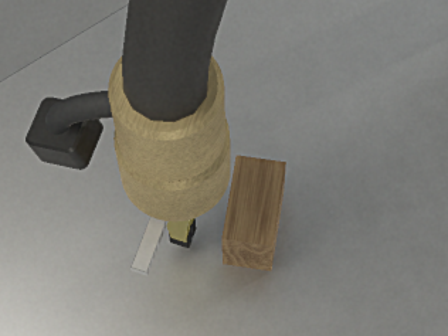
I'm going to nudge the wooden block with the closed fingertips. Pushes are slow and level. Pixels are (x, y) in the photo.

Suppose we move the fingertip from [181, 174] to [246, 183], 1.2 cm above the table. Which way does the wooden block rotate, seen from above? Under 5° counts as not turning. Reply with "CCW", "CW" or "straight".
CW
